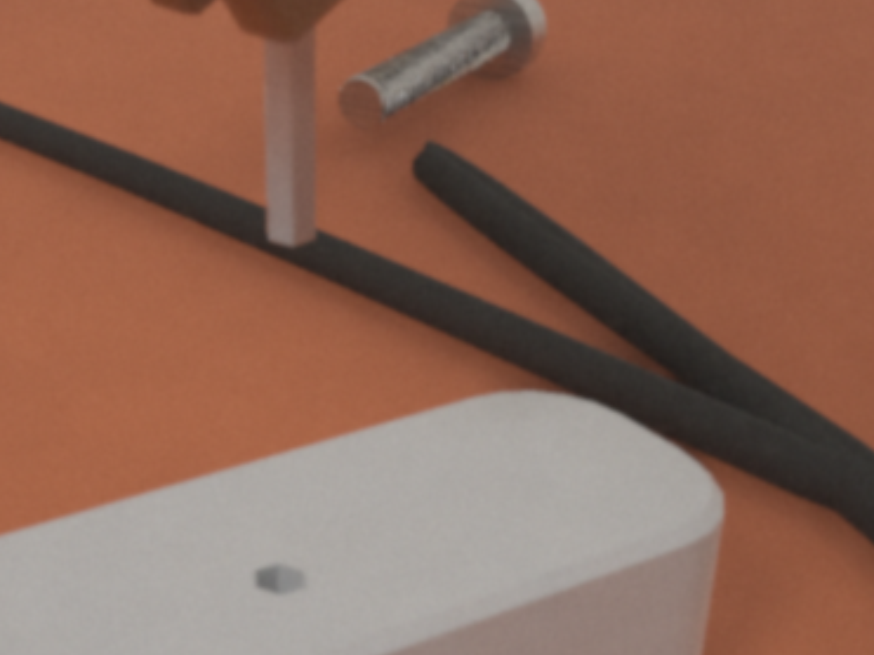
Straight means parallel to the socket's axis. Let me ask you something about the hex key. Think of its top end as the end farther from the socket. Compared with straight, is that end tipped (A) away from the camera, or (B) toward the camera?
B
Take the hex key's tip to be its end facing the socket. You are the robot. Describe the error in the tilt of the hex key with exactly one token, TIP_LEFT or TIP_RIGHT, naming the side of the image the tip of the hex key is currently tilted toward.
TIP_RIGHT
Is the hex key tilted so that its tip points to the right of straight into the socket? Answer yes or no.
yes
